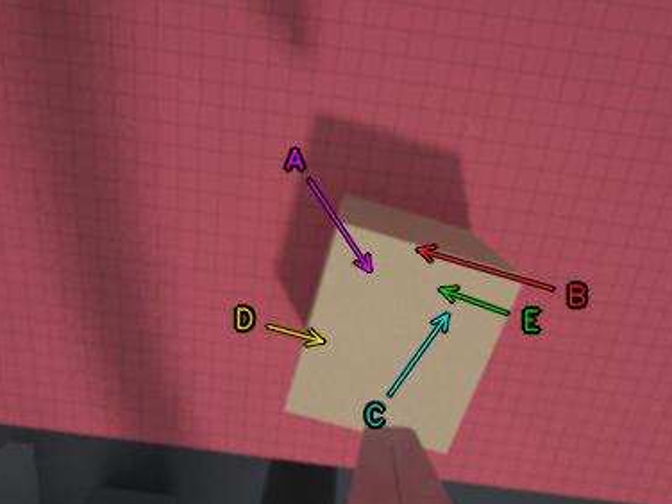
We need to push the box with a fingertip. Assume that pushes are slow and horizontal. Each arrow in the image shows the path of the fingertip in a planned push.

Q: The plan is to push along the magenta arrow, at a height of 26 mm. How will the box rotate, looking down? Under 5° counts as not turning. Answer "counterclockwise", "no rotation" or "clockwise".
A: clockwise
